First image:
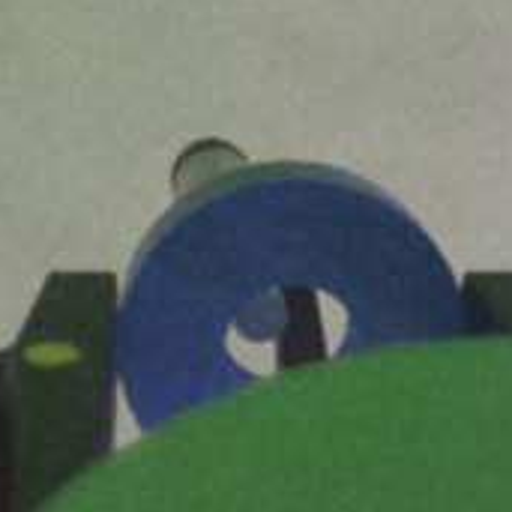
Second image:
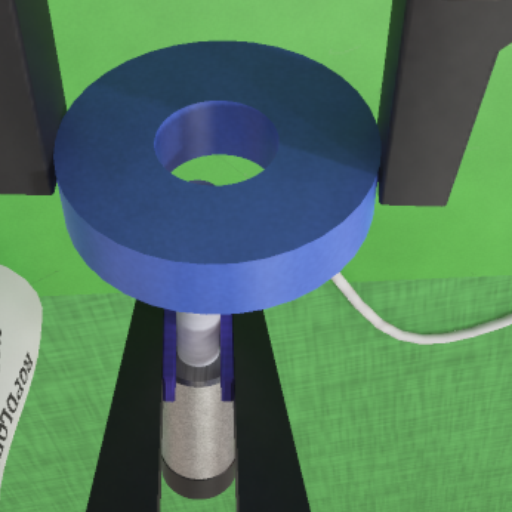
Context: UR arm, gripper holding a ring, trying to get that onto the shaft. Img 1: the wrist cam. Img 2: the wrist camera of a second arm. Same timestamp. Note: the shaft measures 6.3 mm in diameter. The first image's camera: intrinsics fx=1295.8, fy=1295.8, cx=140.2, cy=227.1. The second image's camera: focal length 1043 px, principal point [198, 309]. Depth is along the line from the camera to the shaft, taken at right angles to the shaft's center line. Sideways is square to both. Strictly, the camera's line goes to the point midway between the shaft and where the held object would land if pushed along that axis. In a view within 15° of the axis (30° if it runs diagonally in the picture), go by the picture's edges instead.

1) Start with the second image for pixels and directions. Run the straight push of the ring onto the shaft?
Not yet. Tilt the ring's rear end 2° to the right, pivoting on its leading end. Then guide it straight on.
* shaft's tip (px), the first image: [260, 317]
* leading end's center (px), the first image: [283, 320]
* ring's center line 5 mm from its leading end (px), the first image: [288, 336]
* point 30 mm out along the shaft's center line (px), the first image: [300, 430]
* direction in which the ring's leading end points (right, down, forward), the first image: [0.00, -0.28, 0.96]
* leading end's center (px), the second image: [218, 195]
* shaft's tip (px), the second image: [197, 197]
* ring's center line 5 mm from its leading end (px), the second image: [217, 165]
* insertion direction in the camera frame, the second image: [0.00, 0.62, 0.78]
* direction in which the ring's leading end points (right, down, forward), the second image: [0.04, 0.63, 0.78]
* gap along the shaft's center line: 0.8 mm
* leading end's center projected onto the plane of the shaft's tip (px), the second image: [218, 199]
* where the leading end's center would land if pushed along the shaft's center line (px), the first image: [282, 318]

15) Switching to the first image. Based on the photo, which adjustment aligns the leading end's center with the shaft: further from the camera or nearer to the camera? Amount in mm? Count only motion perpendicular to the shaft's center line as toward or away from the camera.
1.1 mm nearer

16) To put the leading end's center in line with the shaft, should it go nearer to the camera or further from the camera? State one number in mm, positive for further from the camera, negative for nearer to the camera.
-1.1

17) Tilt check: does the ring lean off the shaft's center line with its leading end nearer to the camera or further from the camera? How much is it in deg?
1° further
